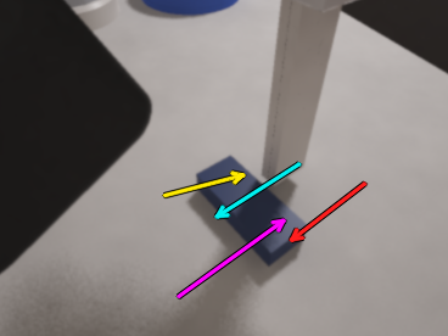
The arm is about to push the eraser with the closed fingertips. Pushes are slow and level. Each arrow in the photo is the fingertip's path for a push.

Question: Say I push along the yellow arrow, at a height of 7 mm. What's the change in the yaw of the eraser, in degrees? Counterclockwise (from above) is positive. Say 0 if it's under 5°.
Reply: -49
